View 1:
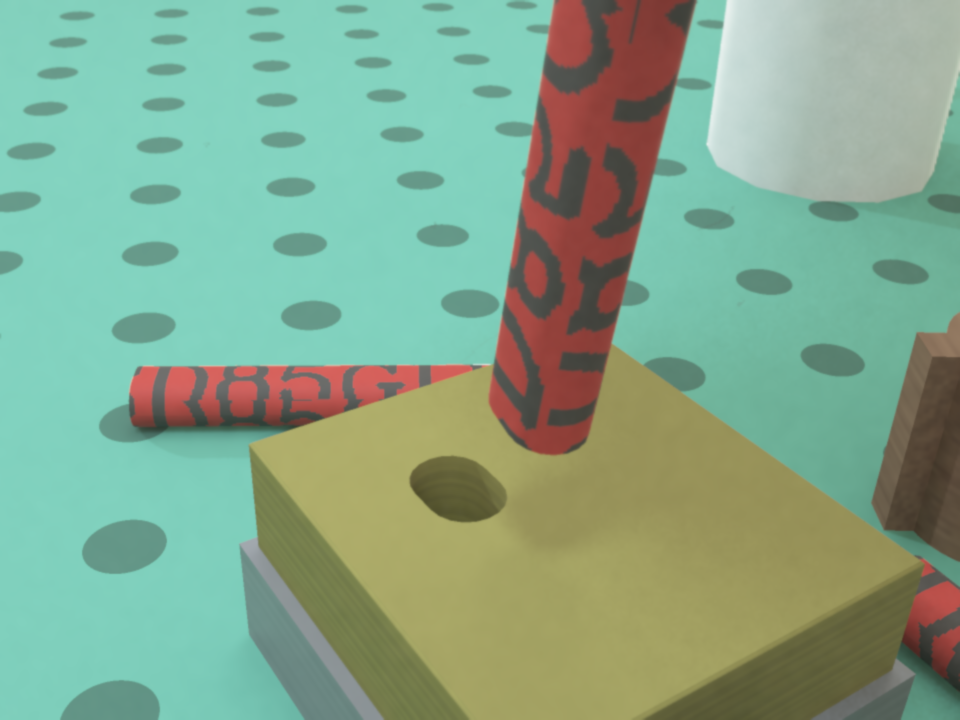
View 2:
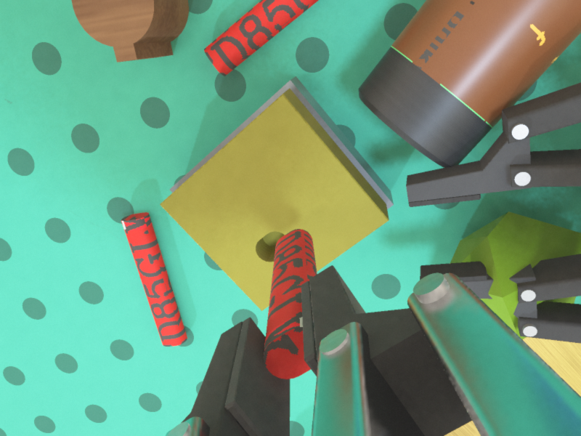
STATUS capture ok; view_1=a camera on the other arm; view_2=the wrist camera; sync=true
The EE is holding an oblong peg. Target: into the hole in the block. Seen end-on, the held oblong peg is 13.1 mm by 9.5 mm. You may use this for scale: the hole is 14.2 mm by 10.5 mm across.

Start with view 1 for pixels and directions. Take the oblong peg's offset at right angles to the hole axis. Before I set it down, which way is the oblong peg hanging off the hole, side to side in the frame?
Right
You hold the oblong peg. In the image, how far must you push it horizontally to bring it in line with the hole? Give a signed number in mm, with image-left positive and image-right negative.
+9.1 mm
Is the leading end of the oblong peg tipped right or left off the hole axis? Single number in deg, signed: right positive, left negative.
-5
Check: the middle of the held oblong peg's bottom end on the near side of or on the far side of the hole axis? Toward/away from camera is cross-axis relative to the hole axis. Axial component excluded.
near side
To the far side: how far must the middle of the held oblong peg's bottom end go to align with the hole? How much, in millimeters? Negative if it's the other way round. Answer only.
11.8
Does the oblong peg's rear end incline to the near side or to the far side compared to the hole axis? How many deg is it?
8 degrees to the near side
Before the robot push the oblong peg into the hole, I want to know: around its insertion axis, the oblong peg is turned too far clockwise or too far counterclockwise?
Too far clockwise
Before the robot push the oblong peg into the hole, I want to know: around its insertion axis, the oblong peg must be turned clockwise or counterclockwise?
Counterclockwise
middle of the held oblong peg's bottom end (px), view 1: (538, 413)
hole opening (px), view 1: (457, 487)
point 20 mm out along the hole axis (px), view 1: (461, 354)
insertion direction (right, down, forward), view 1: [-0.03, 0.85, 0.53]
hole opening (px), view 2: (272, 246)
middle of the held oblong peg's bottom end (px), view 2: (294, 245)
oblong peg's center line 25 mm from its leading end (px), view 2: (294, 272)
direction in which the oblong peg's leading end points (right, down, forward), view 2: [0.00, -0.26, 0.97]
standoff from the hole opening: 20.1 mm
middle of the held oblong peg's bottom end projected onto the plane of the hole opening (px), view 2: (300, 223)
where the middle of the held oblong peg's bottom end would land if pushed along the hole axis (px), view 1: (528, 553)
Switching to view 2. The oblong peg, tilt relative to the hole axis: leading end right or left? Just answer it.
left
